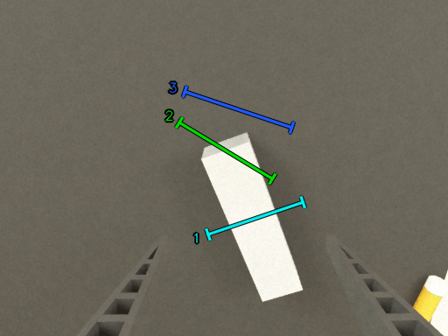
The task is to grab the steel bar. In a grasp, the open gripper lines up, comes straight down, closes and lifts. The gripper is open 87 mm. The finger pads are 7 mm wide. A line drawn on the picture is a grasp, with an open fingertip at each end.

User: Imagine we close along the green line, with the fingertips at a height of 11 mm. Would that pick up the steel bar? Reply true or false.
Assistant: false
